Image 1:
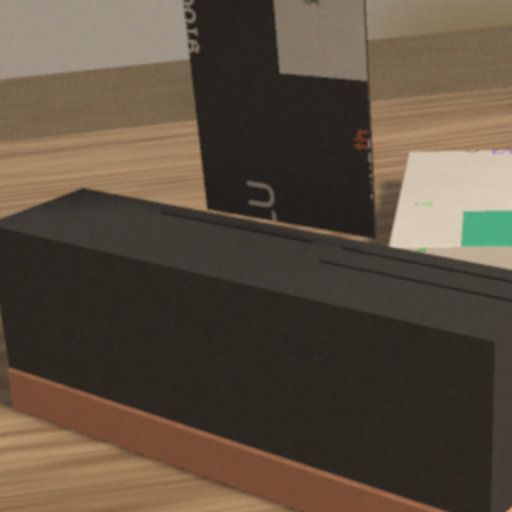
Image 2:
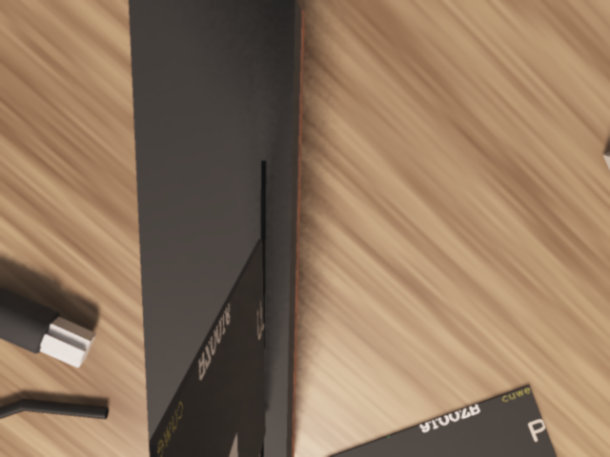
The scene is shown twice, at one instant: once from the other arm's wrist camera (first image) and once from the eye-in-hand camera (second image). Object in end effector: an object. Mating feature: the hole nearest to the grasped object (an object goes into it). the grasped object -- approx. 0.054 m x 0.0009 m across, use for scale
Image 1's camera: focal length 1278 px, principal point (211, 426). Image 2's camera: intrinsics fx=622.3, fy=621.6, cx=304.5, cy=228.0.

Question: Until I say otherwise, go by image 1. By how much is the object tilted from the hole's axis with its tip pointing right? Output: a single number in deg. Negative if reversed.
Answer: +2
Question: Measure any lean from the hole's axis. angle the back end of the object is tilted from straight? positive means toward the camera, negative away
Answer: +2°
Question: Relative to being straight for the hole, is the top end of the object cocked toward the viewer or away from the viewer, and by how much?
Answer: Toward the viewer, 2°
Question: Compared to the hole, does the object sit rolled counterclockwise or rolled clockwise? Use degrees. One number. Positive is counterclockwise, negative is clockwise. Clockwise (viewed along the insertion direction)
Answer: +1
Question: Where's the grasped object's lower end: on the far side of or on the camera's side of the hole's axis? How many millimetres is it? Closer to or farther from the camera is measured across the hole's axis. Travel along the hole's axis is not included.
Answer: 11.8 mm to the camera's side
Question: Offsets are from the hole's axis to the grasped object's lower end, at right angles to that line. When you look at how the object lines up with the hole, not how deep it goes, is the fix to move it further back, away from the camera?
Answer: Yes
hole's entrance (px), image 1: (232, 226)
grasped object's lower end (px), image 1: (287, 223)
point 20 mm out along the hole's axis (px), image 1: (227, 153)
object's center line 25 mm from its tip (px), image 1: (280, 129)
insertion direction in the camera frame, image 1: [0.08, 0.89, 0.45]
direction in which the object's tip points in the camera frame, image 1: [0.11, 0.87, 0.48]
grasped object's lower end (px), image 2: (262, 339)
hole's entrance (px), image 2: (262, 265)
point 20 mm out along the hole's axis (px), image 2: (254, 293)
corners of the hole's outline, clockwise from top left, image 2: (261, 164), (266, 164), (264, 358), (259, 358)
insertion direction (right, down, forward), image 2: [0.03, -0.26, 0.97]
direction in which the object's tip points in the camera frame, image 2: [0.08, -0.26, 0.96]
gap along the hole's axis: 3.8 mm
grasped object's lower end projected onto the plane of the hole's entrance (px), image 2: (263, 333)
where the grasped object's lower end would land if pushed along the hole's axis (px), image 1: (288, 237)
